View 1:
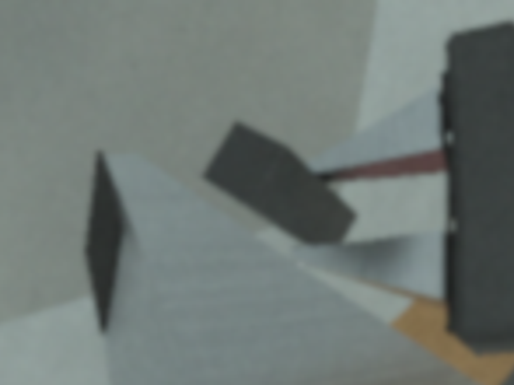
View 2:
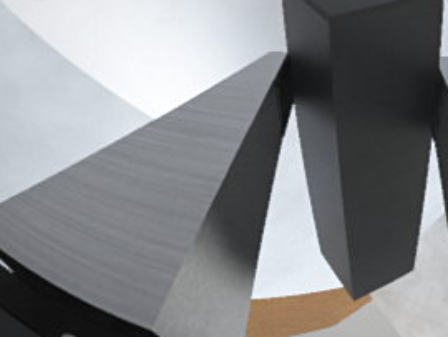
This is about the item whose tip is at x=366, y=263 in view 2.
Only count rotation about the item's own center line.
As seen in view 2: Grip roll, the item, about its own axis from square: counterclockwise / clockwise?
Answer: counterclockwise

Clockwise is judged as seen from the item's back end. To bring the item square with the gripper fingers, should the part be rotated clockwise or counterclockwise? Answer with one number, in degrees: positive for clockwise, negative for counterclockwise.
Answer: 31
